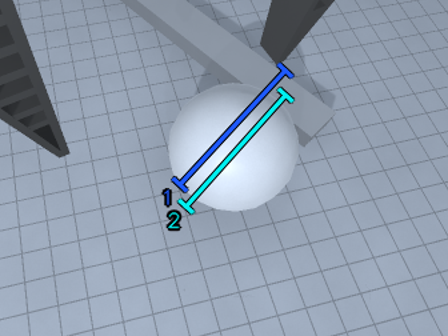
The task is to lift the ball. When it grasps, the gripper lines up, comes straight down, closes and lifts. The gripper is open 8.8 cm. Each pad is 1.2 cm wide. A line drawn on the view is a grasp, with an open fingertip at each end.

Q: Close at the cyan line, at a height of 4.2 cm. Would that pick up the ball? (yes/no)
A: yes
